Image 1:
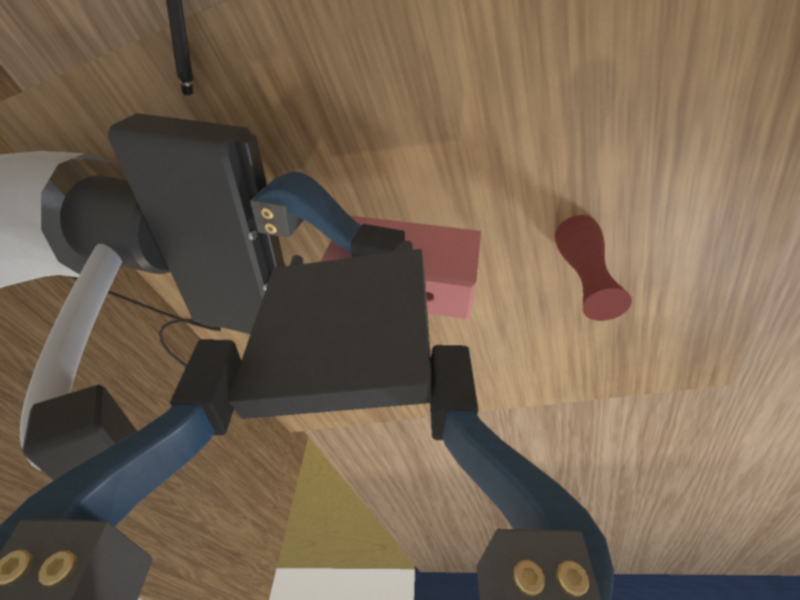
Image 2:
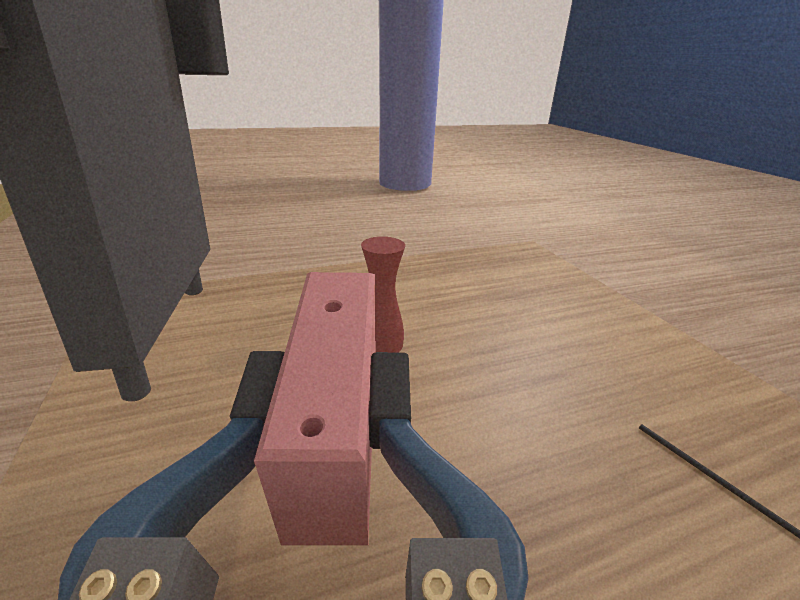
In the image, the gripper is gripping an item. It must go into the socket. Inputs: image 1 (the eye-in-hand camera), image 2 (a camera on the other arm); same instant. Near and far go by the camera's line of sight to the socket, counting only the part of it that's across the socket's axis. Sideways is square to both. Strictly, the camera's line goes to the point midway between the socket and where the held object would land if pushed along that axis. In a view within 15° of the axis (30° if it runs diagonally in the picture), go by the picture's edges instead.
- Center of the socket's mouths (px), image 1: [382, 290]
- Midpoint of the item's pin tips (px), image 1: [351, 251]
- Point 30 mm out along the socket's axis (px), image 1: [366, 336]
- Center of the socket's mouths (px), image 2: [323, 356]
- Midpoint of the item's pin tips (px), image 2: [171, 333]
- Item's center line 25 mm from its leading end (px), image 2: [145, 229]
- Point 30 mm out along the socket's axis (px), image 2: [313, 264]
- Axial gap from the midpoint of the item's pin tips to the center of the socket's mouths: 15.7 mm
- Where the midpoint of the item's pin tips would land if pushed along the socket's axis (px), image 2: [189, 379]
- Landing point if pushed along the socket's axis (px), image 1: [361, 230]
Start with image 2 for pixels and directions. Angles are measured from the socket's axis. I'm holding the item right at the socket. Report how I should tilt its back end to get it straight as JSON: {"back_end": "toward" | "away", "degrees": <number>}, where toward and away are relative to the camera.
{"back_end": "toward", "degrees": 10}
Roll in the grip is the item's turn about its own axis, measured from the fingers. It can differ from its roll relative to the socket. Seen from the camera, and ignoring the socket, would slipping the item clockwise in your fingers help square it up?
Yes
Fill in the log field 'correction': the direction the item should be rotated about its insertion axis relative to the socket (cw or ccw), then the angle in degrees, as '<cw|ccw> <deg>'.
cw 10
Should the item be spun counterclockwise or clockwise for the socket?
Clockwise
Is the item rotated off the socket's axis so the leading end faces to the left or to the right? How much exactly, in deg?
Left, 4°
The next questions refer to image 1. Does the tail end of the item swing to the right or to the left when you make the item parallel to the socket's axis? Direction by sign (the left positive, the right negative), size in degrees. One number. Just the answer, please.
+10
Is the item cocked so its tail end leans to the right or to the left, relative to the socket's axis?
Right
